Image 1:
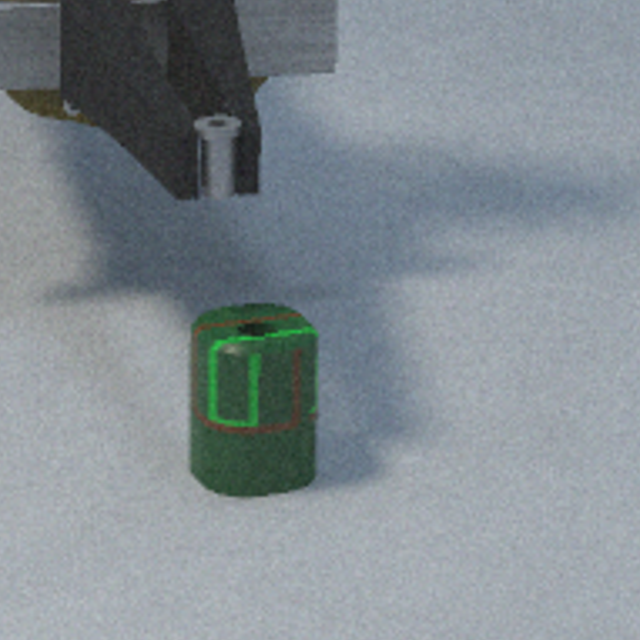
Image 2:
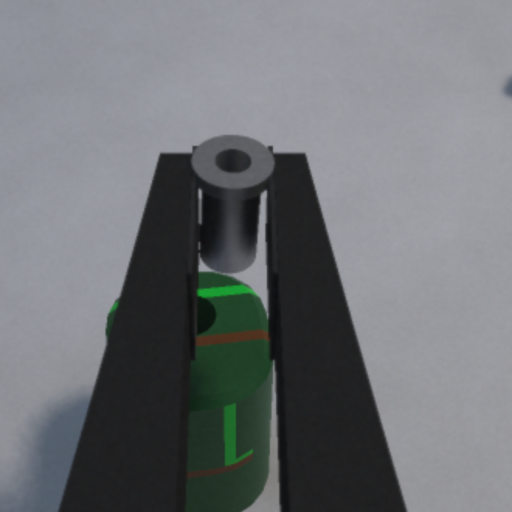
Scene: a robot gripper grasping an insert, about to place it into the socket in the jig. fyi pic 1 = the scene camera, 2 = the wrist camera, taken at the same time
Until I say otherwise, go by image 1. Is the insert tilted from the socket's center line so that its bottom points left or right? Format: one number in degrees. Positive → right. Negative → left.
2

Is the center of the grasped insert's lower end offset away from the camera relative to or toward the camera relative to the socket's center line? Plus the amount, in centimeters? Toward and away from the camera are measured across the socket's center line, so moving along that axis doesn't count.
away, 1.1 cm

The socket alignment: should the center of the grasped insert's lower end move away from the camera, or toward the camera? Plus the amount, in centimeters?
toward, 1.1 cm

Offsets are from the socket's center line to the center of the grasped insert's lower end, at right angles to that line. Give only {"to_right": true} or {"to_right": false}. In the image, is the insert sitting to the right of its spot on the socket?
{"to_right": false}

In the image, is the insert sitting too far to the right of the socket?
No
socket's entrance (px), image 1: [257, 329]
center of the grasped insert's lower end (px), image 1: [219, 193]
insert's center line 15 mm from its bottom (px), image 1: [217, 128]
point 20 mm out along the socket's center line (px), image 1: [258, 242]
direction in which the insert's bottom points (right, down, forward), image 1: [0.00, 0.97, 0.26]
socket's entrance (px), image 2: [189, 315]
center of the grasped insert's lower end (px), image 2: [227, 252]
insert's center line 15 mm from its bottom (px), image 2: [232, 168]
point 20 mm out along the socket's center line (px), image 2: [185, 227]
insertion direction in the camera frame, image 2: [0.00, 0.73, 0.68]
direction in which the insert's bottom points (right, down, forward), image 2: [-0.04, 0.75, 0.66]
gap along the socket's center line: 2.8 cm
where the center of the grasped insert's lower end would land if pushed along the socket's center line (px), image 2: [228, 377]
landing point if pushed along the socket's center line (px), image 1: [218, 312]

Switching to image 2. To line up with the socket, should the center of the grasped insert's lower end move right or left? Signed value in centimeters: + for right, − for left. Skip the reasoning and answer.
-0.6

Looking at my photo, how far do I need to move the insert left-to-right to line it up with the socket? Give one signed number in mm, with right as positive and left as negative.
-6 mm
